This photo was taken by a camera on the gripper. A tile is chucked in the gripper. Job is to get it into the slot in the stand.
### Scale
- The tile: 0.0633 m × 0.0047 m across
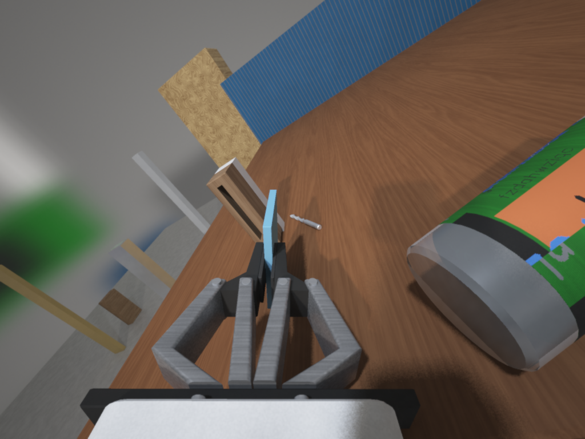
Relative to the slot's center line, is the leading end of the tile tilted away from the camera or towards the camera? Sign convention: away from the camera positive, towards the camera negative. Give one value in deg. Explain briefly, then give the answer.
Leading end at x=274, y=226
50 mm back along its center line: x=269, y=266
If it were straight, that would be at x=269, y=267
The difference has a component of 1.1 px towards the camera
At about 1.25 px/mm, that's 1.1 / 1.25 = 0.9 mm
Its rear end leans asin(0.9 / 50) = 1° that way, so its leading end points away from the camera
=> 1
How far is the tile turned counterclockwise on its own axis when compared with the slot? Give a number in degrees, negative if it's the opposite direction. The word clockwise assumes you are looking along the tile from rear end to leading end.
-33
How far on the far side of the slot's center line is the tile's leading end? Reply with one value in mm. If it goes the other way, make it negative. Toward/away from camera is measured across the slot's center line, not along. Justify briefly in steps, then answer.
Leading end at x=274, y=226, slot at x=242, y=214
Gap along the axis ≈ 30.8 mm
Pushed straight in, it lands at x=276, y=209
Its miss has a component of 12.9 px towards the camera
Scale that way ≈ 0.97 px/mm
Offset = 12.9 / 0.97 = 13.3 mm
=> -13.3
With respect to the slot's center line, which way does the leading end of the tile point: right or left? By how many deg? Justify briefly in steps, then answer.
Leading end at x=274, y=226
50 mm back along its center line: x=269, y=266
If it were straight, that would be at x=269, y=267
The difference has a component of 0.3 px left
At about 1.59 px/mm, that's 0.3 / 1.59 = 0.2 mm
Its rear end leans asin(0.2 / 50) = 0° that way
=> 0 deg
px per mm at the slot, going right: 1.1
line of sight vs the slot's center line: 30 deg
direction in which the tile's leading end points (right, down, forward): [0.00, -0.48, 0.88]
